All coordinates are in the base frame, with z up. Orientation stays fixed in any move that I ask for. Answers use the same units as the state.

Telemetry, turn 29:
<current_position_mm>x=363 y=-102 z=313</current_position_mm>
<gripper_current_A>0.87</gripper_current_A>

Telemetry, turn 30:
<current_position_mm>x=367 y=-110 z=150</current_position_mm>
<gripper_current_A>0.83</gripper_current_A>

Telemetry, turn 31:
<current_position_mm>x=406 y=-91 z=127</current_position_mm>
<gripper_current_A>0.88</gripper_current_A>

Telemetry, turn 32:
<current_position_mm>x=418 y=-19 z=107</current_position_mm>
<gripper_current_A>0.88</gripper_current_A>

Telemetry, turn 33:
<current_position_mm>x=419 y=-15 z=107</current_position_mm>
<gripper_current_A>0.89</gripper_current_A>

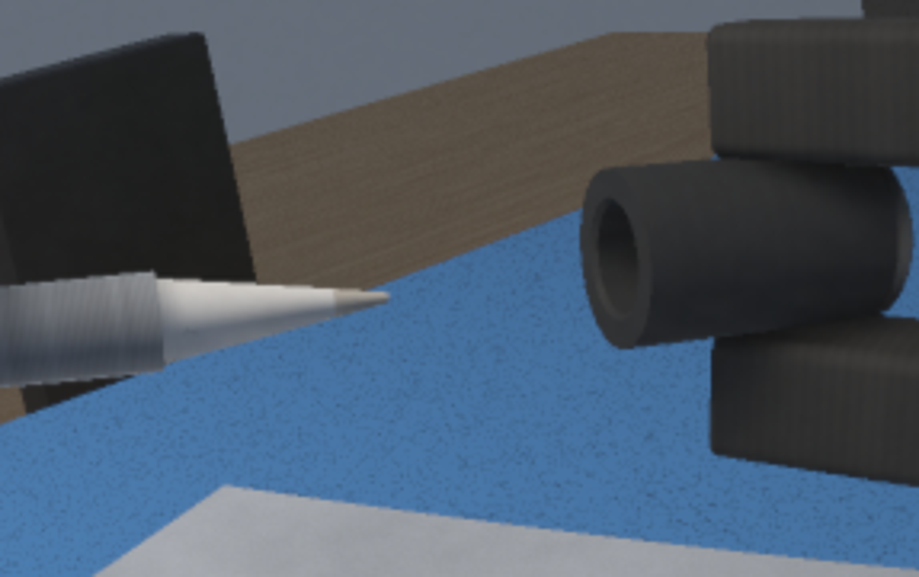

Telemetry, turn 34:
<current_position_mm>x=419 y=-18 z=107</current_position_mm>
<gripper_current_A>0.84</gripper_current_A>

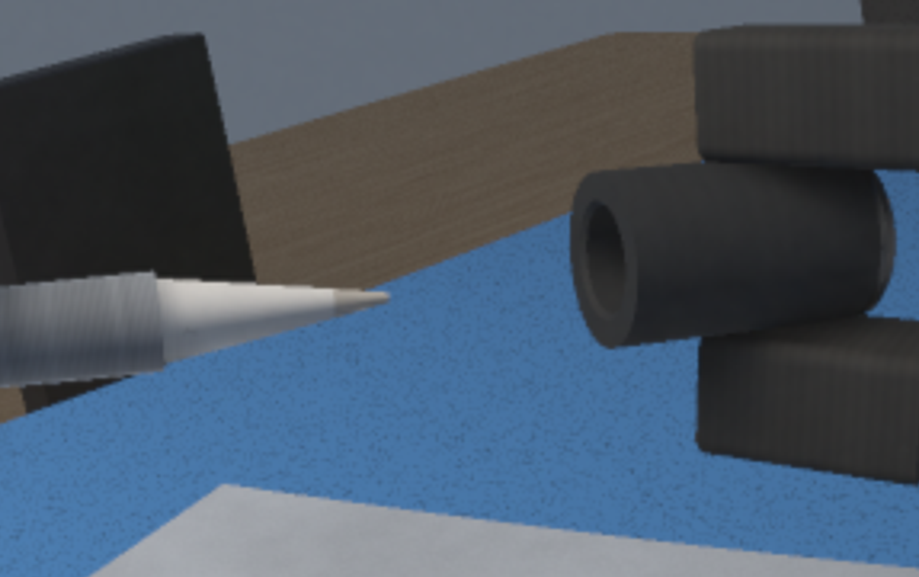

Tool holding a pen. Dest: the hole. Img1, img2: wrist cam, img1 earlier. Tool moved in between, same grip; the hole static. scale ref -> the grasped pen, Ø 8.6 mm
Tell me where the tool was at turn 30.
x=367 y=-110 z=150
